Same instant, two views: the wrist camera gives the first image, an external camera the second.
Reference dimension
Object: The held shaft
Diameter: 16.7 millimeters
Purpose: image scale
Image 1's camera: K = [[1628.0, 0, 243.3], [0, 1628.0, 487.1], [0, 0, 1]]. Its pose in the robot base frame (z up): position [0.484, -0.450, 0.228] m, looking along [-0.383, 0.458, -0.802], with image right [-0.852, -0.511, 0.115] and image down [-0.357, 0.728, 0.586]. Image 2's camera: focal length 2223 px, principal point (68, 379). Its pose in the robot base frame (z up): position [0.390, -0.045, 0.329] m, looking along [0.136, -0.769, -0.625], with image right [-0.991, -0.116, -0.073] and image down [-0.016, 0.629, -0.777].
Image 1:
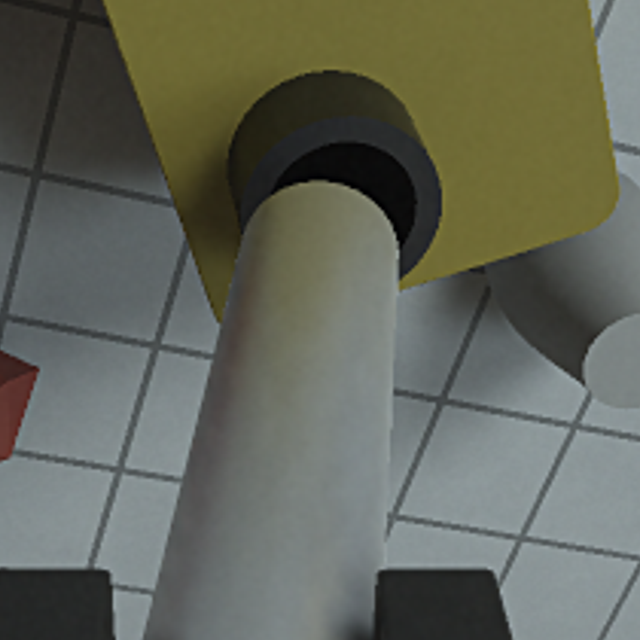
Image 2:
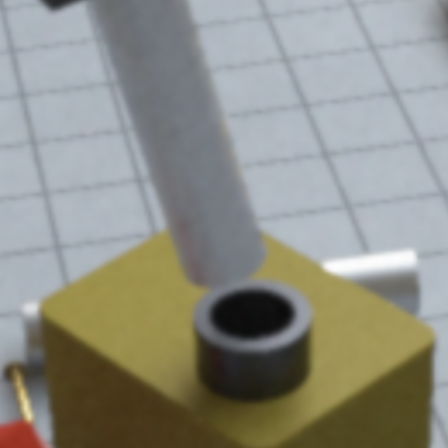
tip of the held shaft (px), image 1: (319, 256)
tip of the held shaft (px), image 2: (224, 260)
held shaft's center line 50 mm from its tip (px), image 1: (281, 512)
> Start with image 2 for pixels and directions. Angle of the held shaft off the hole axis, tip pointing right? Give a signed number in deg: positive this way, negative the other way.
12.8
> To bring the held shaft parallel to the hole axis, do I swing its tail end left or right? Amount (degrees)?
right, 12.8 degrees
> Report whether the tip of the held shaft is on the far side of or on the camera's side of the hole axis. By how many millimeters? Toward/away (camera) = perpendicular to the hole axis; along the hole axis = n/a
camera's side, 0.4 mm
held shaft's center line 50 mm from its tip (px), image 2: (154, 47)
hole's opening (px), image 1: (341, 212)
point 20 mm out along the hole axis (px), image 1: (373, 300)
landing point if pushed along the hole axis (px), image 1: (300, 199)
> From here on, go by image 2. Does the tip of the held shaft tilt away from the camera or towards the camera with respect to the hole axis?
away
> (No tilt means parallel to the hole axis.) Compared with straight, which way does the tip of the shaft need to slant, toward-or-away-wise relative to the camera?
Toward the camera
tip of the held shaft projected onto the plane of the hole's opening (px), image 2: (226, 316)
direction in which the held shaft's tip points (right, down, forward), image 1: [0.10, -0.53, 0.84]
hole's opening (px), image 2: (252, 313)
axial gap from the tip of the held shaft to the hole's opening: 13.5 mm
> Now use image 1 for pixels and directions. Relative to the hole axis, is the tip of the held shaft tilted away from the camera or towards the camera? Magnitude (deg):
away, 7.8 degrees
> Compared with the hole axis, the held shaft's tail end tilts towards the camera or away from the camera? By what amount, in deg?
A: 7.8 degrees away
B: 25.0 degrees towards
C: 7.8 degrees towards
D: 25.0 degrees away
C
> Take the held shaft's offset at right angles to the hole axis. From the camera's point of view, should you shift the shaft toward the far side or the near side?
The far side
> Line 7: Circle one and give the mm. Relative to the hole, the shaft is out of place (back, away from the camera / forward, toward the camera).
Forward, toward the camera, 3.3 mm
